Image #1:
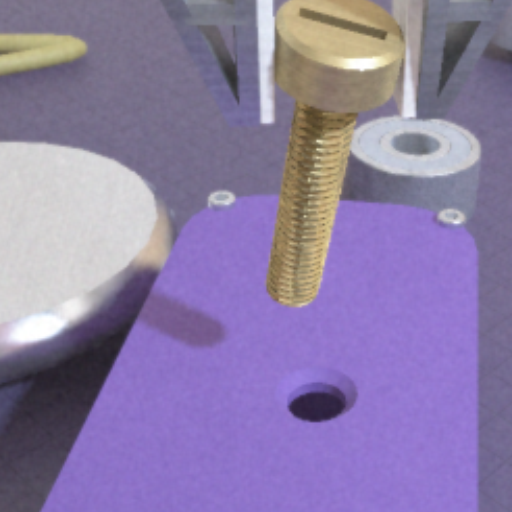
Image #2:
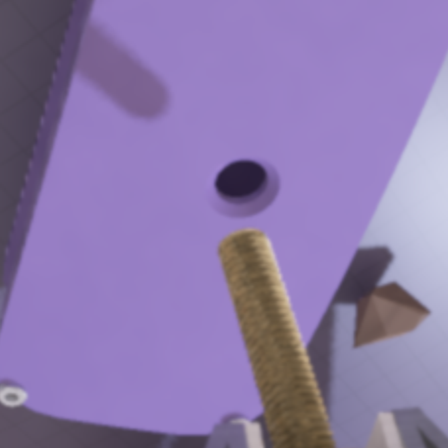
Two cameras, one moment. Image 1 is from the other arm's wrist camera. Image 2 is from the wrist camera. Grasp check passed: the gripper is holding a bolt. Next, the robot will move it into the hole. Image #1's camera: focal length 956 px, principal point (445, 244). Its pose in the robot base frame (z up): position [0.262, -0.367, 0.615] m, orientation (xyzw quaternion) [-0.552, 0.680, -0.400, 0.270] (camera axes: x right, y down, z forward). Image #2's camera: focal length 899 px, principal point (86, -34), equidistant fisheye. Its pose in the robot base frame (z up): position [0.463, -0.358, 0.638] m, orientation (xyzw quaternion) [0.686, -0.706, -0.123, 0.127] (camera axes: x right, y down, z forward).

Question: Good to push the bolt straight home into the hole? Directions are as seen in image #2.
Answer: No. Swing the bolt's rear end 2 deg to the left and 15 deg toward the viewer, pivoting on its leading end. Shift the bolt 2.5 mm to the right and 3.5 mm away from the viewer. Then slide it straight in.
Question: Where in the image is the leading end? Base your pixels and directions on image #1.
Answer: (291, 288)
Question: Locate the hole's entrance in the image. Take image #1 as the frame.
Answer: (316, 393)
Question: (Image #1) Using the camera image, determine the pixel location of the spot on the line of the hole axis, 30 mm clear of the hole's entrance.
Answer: (317, 230)
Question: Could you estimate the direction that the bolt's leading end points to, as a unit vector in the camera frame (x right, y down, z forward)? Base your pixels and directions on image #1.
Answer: [-0.24, 0.69, 0.68]
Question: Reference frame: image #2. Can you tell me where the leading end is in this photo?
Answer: (241, 243)
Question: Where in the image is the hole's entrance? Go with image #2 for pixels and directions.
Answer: (243, 187)
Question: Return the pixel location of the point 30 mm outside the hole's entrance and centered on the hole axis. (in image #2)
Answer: (276, 305)
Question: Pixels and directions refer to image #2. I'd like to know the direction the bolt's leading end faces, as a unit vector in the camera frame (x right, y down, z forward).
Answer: [-0.13, -0.56, 0.82]
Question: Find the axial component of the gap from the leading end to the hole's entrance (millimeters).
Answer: 18.5 mm
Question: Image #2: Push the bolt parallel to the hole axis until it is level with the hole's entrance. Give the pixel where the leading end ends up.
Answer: (224, 175)
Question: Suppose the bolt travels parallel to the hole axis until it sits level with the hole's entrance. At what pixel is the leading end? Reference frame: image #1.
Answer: (293, 384)
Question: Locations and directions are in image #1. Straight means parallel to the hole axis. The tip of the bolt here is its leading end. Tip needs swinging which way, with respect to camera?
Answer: Toward the camera.
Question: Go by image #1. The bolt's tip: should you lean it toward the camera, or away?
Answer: toward
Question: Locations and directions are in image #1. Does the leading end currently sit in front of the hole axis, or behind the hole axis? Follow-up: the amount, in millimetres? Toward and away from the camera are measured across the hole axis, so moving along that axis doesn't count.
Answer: Behind, 2.3 mm
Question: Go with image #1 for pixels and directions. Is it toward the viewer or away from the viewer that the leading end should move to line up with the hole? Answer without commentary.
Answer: Toward
